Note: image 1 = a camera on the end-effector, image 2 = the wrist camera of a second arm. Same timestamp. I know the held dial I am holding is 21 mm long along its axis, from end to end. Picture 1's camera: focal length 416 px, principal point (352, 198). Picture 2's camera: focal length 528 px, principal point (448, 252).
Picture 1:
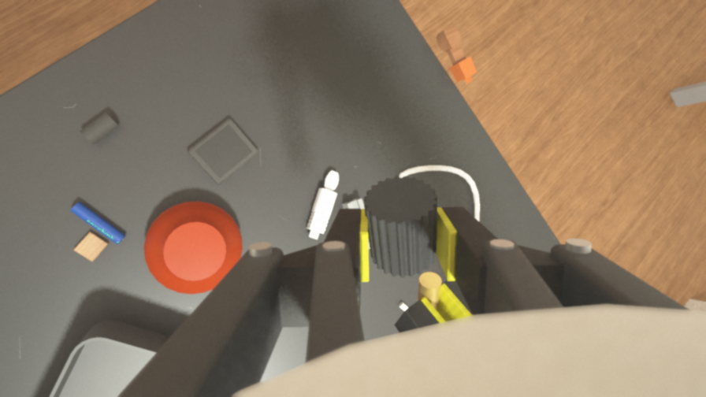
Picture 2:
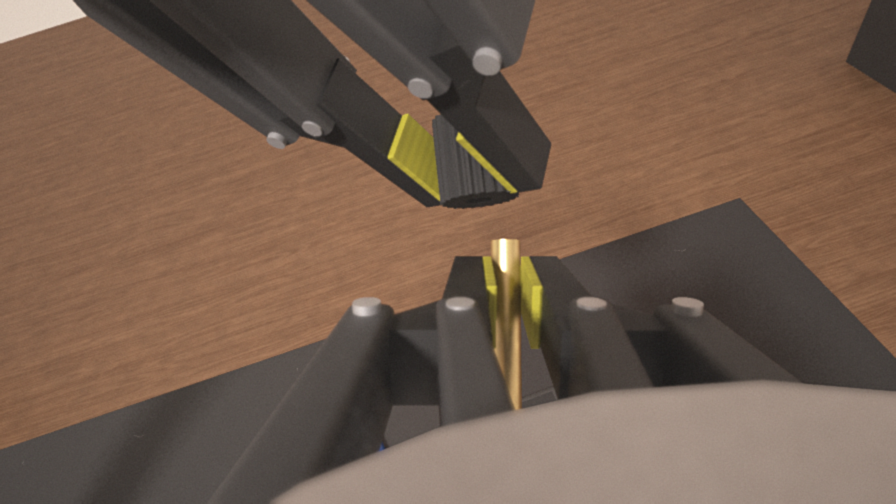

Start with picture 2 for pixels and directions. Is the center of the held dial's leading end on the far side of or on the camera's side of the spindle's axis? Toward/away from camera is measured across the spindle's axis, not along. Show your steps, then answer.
Picture 2: leading end at (479, 200), spindle at (505, 240)
Picture 1: leading end at (403, 251), spindle at (430, 280)
Let g be the gap along the axis, d the offset away from picture 2's camera, and s the offset to the right in picture 2
s ≈ -6.2 mm
In picture 2 it looks 10.3 mm out along the axis: 0.99 g - 0.11 d = 10.3
In picture 1 it looks -9.0 mm across the axis (right is positive): -0.75 d + 0.66 s = -9.0
Solving: g = 11.1 mm, d = 6.5 mm
Answer: Far side
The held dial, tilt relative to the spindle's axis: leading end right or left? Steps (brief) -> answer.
Leading end at (479, 200)
10 mm back along its center line: (475, 161)
If it were straight, that would be at (479, 161)
The difference has a component of 4.3 px left
At about 3.95 px/mm, that's 4.3 / 3.95 = 1.1 mm
Its tail end leans asin(1.1 / 10) = 6° that way, so its leading end points right
Answer: Right
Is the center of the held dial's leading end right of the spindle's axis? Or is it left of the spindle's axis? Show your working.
Leading end at (479, 200), spindle at (505, 240)
Gap along the axis ≈ 11.0 mm
Pushed straight on, it lands at (480, 244)
Its miss has a component of 25.4 px left
Scale that way ≈ 4.12 px/mm
Offset = 25.4 / 4.12 = 6.2 mm
Answer: Left
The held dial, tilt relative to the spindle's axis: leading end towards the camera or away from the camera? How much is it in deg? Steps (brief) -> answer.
Leading end at (479, 200)
10 mm back along its center line: (475, 161)
If it were straight, that would be at (479, 161)
The difference has a component of 0.0 px towards the camera
At about 1.04 px/mm, that's 0.0 / 1.04 = 0.0 mm
Its tail end leans asin(0.0 / 10) = 0° that way
Answer: 0°
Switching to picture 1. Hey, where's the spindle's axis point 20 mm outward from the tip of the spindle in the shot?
(435, 232)
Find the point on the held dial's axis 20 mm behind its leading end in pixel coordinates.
(400, 202)
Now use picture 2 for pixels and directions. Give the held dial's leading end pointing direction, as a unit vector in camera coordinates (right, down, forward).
[0.11, 0.99, -0.10]
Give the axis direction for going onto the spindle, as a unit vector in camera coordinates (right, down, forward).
[0.00, 1.00, -0.09]
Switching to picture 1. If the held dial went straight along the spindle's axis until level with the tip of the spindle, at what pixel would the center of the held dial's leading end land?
(402, 276)
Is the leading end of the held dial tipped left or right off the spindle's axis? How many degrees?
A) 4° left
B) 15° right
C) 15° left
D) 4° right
D
